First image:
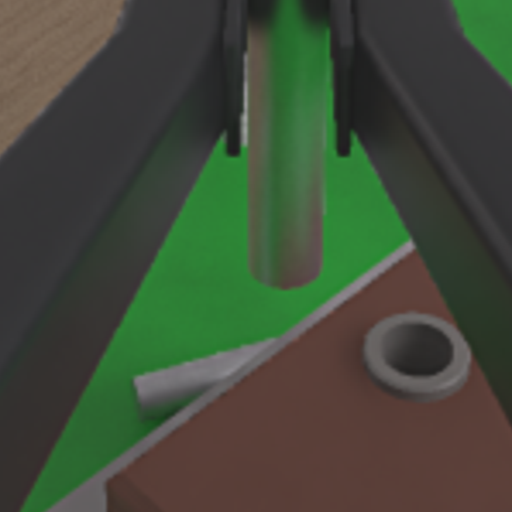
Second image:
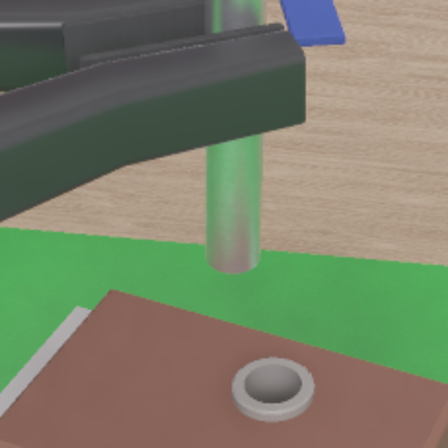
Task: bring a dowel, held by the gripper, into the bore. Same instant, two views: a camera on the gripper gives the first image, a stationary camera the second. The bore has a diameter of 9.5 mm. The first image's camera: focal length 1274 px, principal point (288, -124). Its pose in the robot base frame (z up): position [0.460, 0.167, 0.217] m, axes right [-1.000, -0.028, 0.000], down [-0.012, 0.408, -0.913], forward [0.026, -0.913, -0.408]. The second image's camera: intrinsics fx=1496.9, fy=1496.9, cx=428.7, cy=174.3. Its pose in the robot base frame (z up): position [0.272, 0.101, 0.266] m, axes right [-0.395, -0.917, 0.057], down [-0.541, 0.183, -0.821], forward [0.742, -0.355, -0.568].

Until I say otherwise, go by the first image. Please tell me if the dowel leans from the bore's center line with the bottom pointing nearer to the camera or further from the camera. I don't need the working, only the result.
nearer
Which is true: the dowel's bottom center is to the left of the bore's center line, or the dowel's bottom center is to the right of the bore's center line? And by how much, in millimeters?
left, 17 mm
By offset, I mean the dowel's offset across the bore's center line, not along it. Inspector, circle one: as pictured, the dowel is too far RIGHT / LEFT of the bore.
Left
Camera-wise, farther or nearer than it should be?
Nearer
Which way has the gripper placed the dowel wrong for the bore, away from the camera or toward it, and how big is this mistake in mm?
Toward the camera, 2 mm.
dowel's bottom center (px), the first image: (285, 264)
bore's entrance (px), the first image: (416, 348)
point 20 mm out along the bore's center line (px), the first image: (423, 224)
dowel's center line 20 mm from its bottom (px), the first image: (286, 126)
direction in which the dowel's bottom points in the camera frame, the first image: [-0.01, 0.92, 0.38]
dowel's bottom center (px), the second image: (233, 256)
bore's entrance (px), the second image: (272, 383)
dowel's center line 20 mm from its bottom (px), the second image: (234, 158)
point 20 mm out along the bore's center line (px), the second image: (272, 289)
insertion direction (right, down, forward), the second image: [-0.06, 0.82, 0.57]
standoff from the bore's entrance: 15 mm
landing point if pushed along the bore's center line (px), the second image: (234, 323)
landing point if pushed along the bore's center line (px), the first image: (285, 354)
